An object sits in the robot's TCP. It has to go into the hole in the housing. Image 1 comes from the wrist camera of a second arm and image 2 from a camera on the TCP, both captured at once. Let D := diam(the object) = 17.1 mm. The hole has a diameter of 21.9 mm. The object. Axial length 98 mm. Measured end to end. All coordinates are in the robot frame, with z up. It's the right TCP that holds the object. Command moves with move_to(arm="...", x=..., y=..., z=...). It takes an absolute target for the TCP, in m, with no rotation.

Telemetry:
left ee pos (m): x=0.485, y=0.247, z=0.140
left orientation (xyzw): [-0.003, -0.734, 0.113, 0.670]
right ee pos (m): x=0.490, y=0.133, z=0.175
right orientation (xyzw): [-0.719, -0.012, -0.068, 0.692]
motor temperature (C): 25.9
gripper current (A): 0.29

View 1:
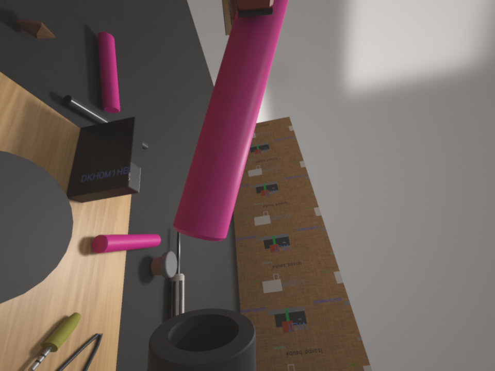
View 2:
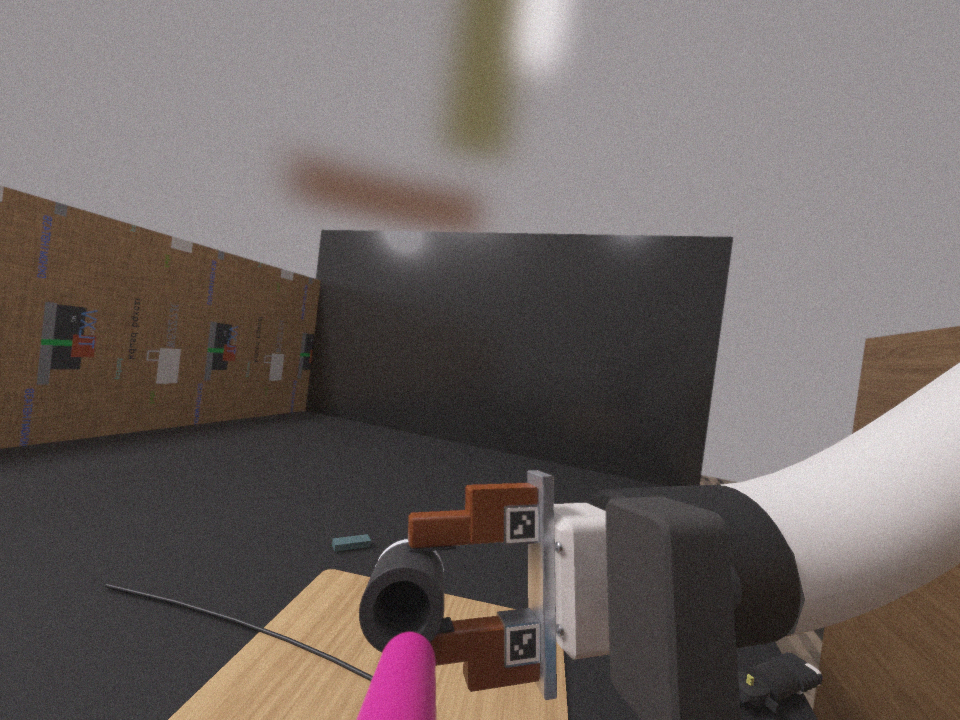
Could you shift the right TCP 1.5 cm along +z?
move_to(arm="right", x=0.490, y=0.133, z=0.190)
